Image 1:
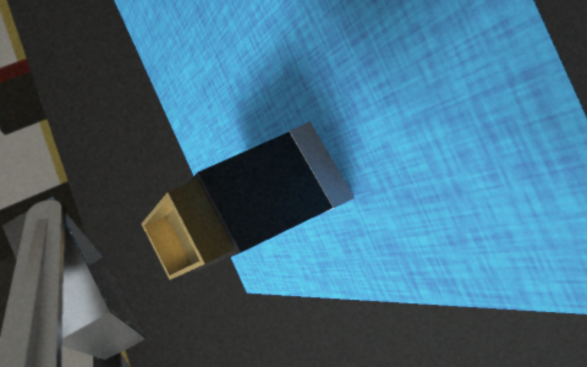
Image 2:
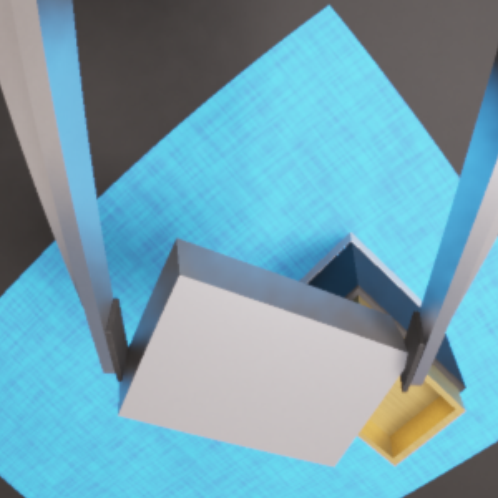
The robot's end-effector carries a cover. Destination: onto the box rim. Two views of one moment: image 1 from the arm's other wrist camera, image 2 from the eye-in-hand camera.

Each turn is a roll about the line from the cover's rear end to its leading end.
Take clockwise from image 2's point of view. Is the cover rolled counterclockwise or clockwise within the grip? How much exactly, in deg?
Clockwise, 24 deg
